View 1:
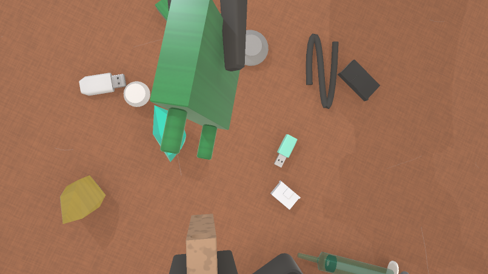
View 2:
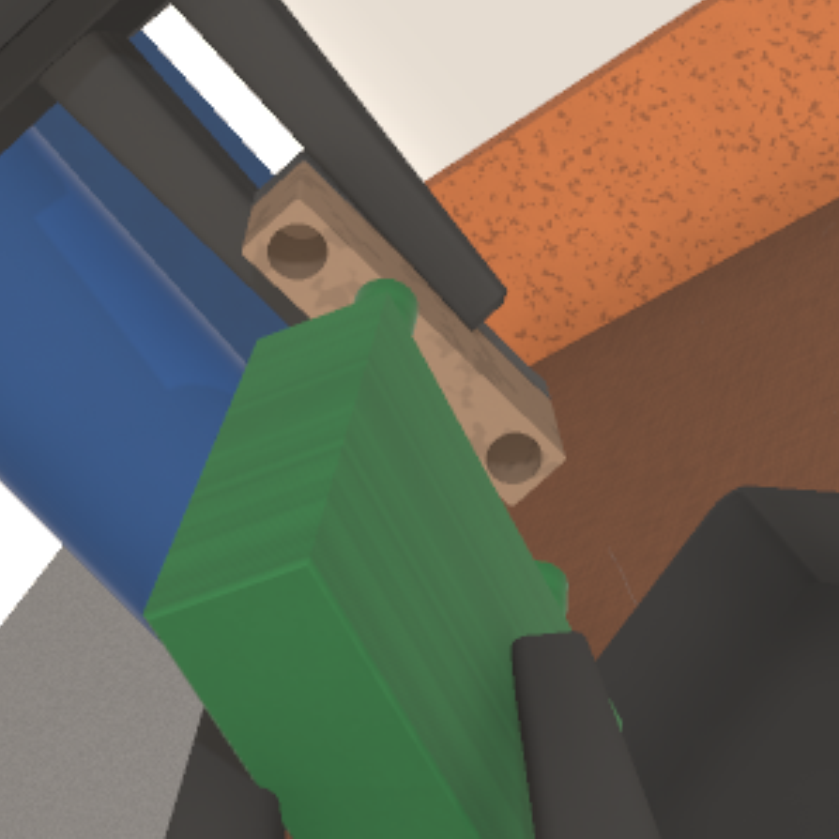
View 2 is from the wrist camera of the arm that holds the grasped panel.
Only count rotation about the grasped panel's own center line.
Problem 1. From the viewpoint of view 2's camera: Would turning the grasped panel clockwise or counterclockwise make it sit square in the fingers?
Clockwise

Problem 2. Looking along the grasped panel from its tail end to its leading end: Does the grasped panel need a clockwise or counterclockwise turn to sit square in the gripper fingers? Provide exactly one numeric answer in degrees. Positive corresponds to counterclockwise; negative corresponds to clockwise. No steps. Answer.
-23

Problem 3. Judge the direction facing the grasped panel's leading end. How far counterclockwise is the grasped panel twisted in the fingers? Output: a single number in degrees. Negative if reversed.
-23
